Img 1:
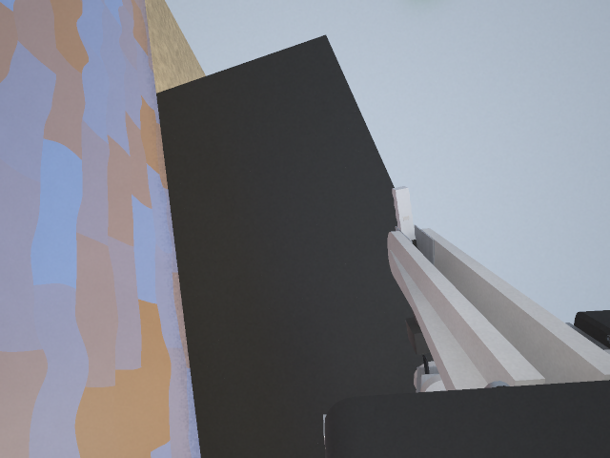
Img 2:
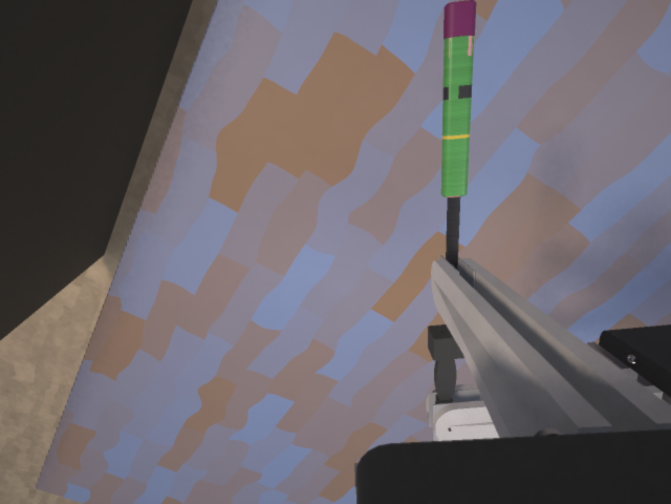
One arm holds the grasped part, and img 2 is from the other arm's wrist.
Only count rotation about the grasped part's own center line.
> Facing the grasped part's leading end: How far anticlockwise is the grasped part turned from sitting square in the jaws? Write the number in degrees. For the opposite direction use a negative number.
0

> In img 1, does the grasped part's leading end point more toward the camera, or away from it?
Away

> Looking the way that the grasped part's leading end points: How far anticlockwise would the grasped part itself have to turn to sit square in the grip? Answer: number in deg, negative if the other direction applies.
0
